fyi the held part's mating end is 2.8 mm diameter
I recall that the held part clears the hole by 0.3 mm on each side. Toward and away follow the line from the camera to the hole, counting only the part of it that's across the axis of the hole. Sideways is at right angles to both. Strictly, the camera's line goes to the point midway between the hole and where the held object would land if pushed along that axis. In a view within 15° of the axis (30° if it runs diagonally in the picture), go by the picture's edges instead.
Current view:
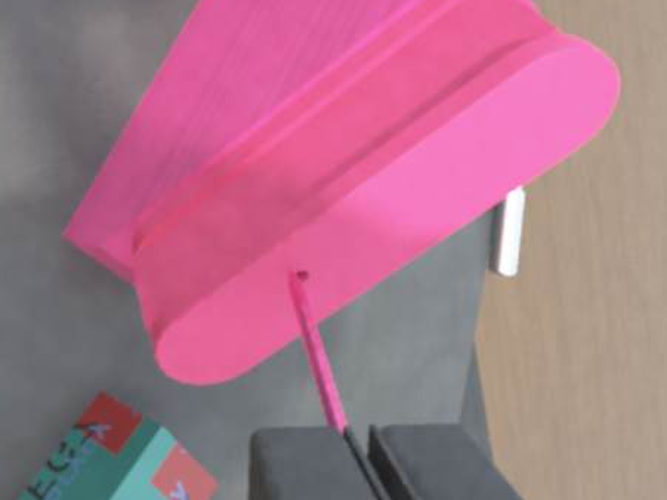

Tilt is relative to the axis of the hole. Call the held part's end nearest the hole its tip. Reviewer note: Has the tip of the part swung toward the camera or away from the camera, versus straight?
The tip has swung 5.3° away from the camera.
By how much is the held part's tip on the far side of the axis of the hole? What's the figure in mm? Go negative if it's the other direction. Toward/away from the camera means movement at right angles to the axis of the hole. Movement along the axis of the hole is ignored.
-3.0
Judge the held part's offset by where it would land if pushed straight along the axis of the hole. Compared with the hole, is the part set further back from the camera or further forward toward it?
Further forward
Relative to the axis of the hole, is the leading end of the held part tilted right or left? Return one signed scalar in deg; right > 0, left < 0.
5.2
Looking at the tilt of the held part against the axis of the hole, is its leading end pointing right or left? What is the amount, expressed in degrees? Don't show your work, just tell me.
Right, 5.2°
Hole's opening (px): (300, 276)
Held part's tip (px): (290, 270)
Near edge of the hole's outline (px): (298, 271)
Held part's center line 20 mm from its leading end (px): (314, 347)
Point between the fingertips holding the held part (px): (355, 478)
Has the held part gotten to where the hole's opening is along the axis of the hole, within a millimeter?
Yes
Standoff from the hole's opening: 0.2 mm
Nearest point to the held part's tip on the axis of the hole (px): (301, 277)
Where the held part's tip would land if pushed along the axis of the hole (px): (290, 269)
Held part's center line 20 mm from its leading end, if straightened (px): (327, 350)
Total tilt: 7.5°
